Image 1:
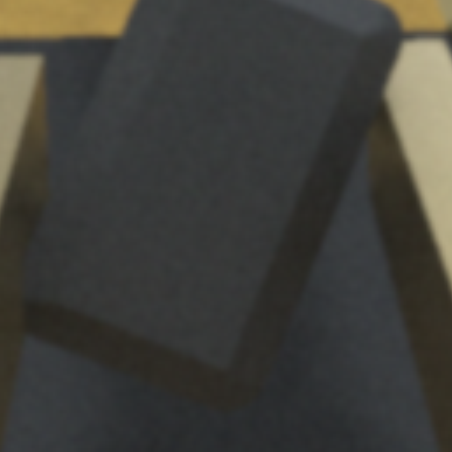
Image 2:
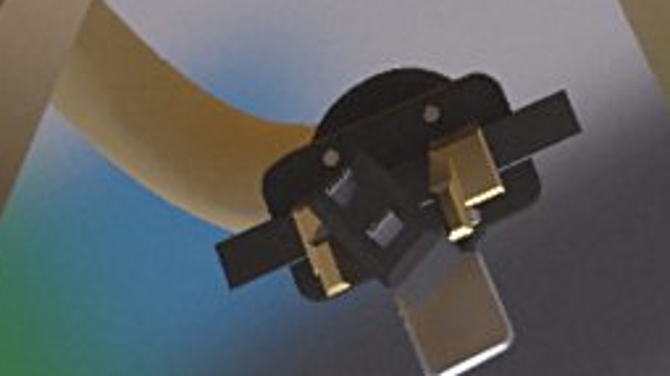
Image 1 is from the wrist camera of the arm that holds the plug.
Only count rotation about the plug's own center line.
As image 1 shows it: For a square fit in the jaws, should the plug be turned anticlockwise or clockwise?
anticlockwise
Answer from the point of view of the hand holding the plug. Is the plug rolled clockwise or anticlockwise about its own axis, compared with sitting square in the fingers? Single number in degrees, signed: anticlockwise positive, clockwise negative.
-24.8
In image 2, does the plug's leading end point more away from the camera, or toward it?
toward
